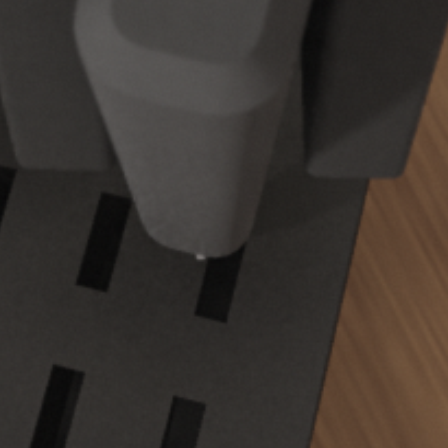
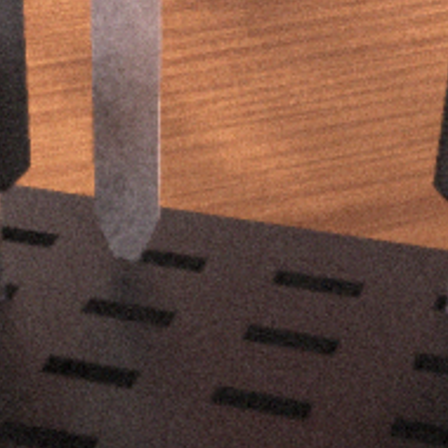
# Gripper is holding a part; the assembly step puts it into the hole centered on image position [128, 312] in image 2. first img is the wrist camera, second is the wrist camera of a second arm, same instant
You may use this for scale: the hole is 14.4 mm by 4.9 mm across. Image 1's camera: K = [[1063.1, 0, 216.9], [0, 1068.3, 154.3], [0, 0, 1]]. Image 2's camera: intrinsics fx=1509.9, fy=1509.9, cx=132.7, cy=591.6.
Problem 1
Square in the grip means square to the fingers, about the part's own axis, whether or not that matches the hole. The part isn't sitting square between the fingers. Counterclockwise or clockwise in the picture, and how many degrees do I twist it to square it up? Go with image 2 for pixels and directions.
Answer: Counterclockwise, 13°

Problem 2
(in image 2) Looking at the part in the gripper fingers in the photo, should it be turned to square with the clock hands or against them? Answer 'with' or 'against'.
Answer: against

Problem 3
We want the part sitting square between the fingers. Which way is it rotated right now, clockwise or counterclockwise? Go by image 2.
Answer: Right now it's rotated clockwise, by 13°.

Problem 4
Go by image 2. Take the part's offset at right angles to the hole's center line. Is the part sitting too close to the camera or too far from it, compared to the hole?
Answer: Too far

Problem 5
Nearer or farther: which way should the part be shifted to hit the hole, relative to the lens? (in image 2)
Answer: Nearer

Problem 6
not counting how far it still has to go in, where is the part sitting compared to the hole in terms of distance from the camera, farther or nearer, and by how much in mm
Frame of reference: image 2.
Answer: farther, 15.6 mm
